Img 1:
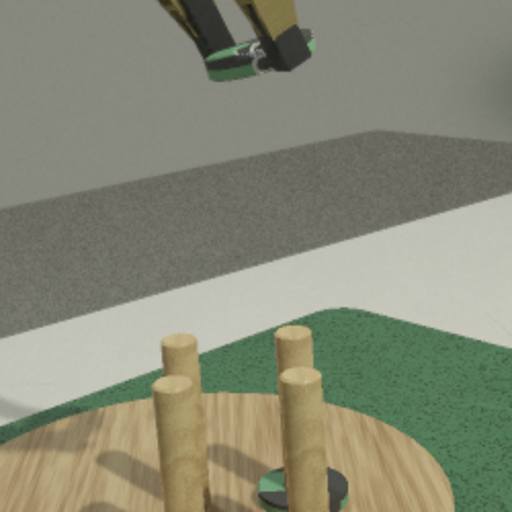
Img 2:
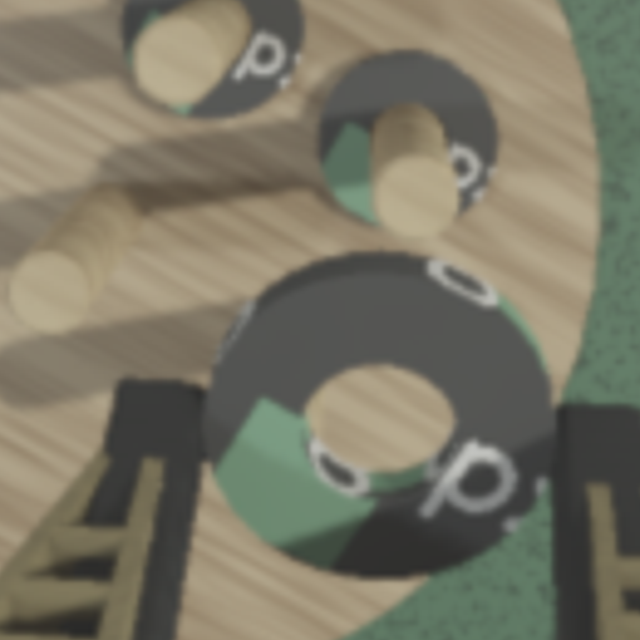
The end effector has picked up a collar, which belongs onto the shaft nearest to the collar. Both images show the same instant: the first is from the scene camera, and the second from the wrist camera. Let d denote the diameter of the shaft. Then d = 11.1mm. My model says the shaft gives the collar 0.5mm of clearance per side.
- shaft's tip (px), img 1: (300, 373)
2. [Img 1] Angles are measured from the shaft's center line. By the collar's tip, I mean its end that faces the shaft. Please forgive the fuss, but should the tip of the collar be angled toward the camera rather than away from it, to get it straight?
Yes
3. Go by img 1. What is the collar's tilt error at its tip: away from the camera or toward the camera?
The tip is off by 5° away from the camera.
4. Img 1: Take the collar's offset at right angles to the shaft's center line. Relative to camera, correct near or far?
Near
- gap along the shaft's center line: 82 mm
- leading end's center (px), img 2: (380, 406)
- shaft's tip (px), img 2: (414, 198)
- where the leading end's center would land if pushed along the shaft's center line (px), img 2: (379, 218)
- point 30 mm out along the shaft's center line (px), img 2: (420, 246)
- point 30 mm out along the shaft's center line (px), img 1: (293, 265)
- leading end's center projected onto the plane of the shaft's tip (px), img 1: (283, 371)
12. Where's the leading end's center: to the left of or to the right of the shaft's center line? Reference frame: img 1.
left
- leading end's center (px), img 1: (262, 63)
